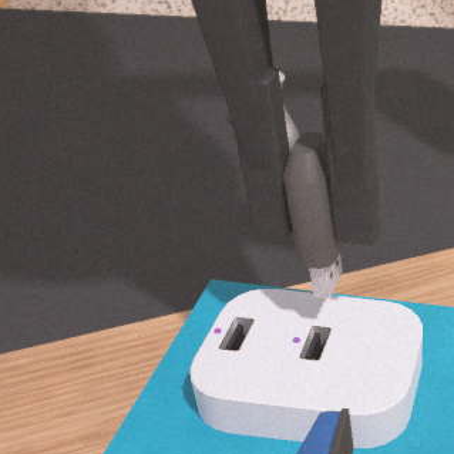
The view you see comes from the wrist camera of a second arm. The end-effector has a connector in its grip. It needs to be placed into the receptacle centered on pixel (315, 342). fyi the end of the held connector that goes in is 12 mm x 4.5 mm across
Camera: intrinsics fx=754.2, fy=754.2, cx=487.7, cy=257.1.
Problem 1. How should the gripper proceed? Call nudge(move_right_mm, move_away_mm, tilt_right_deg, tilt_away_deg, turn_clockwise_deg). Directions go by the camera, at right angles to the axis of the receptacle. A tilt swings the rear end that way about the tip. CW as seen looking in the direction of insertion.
nudge(-4.8, -8.0, 3, -1, -3)

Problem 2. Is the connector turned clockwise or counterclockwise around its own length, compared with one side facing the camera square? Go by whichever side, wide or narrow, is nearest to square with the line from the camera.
clockwise

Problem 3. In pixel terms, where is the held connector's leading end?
(328, 284)

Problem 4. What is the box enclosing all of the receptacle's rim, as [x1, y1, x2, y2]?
[299, 326, 331, 360]

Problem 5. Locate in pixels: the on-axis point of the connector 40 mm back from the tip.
(309, 156)

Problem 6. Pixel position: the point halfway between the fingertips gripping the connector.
(317, 230)

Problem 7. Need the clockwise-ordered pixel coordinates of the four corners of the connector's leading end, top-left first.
(327, 270), (342, 271), (329, 299), (313, 297)

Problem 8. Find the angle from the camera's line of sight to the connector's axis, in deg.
52°

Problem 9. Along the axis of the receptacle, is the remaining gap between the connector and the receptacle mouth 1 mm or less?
no
